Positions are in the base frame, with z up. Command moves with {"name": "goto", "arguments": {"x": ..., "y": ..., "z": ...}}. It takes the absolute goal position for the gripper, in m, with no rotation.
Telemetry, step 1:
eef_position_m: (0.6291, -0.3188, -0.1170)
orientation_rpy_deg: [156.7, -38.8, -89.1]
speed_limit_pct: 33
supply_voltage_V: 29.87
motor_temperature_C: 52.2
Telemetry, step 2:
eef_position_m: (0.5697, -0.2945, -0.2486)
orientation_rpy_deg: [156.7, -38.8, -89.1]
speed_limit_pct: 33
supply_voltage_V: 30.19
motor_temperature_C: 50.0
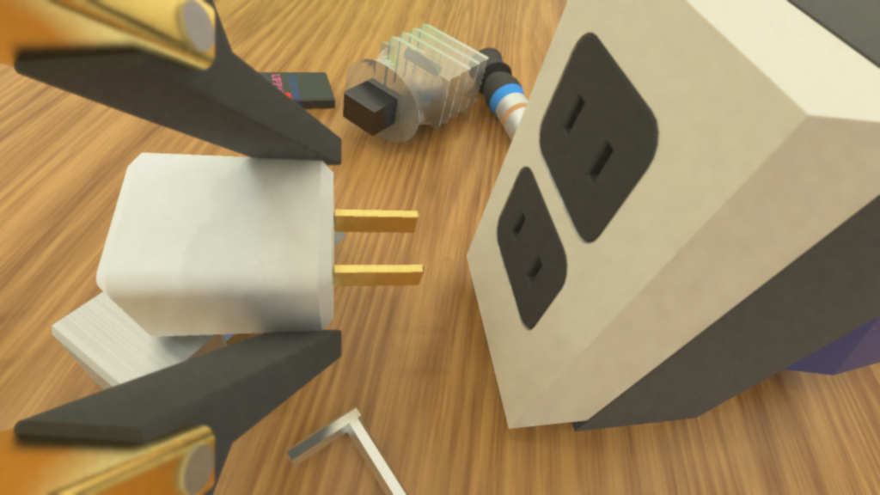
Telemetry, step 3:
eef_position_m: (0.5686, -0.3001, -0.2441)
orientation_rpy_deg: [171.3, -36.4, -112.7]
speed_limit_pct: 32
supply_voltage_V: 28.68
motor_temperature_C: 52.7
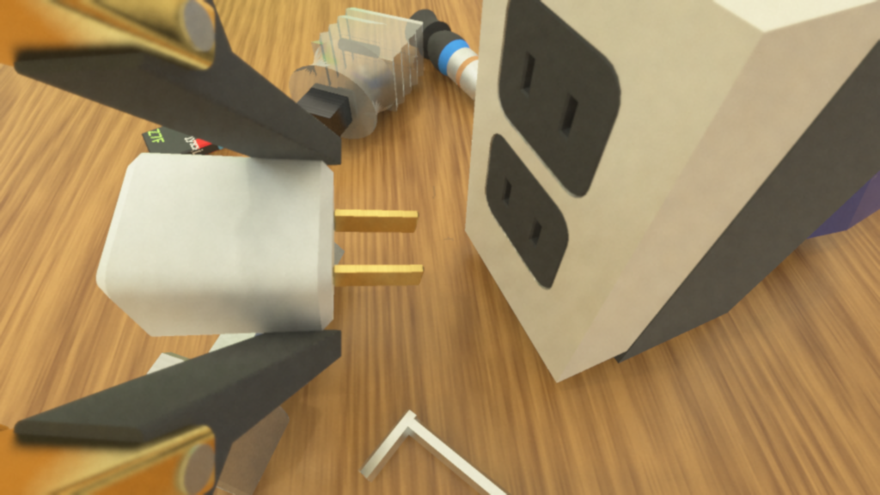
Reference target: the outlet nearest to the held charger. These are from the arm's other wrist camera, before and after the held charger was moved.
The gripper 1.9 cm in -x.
{"name": "goto", "arguments": {"x": 0.5496, "y": -0.3001, "z": -0.2441}}
